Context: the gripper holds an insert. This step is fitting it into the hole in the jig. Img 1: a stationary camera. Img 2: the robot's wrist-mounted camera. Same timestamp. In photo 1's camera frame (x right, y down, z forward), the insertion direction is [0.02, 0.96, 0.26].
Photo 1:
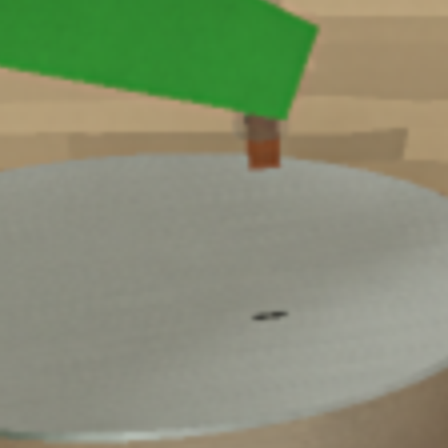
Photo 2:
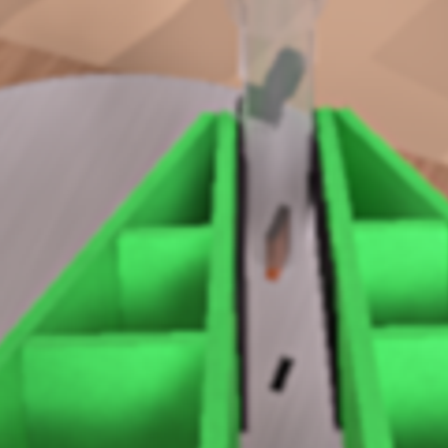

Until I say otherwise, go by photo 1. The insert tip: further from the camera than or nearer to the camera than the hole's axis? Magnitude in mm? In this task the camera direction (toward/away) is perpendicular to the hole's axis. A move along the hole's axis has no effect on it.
0.0 mm
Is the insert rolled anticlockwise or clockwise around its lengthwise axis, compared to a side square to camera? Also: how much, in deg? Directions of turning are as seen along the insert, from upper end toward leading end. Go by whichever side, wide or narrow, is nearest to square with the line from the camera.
Hard to tell from this view: probably between 1° anticlockwise and 59° anticlockwise. A closer look or another angle would help.
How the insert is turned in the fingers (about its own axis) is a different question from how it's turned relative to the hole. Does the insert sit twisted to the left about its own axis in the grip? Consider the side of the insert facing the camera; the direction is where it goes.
Yes
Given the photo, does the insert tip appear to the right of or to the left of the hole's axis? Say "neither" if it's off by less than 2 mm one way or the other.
neither
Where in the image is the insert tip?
(264, 167)
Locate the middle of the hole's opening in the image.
(270, 315)
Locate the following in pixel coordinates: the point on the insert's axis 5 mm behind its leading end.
(262, 132)
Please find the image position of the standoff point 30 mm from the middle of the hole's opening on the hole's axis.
(262, 102)
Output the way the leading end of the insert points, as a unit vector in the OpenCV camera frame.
[0.04, 0.95, 0.29]
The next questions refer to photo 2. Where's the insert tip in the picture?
(278, 265)
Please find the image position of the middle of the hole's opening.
(281, 374)
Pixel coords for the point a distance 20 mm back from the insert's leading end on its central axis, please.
(278, 150)
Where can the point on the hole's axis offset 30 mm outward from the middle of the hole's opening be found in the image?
(277, 213)
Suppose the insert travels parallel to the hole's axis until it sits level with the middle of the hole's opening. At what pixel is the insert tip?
(281, 374)
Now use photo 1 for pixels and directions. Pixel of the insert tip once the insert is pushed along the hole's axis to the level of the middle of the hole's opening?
(270, 315)
